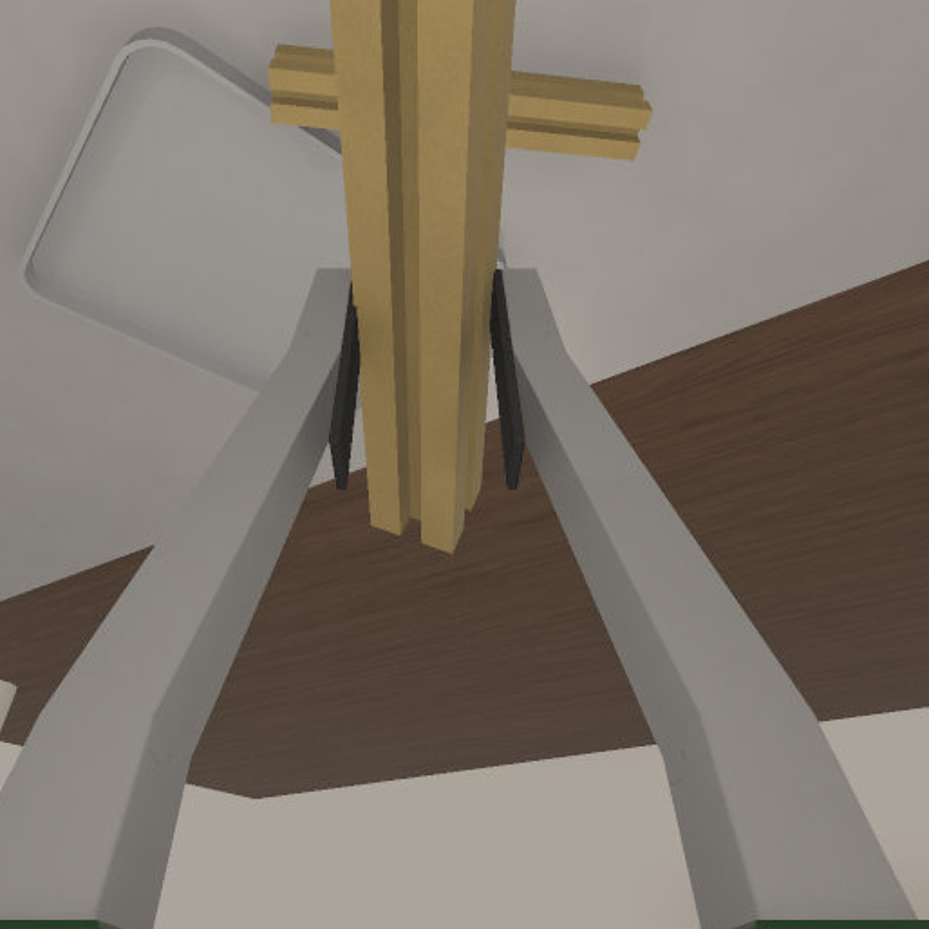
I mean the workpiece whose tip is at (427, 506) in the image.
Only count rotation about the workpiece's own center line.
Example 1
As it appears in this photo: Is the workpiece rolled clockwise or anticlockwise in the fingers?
Clockwise
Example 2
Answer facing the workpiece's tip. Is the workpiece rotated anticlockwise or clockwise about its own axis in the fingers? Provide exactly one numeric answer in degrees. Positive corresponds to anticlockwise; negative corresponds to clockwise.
+22
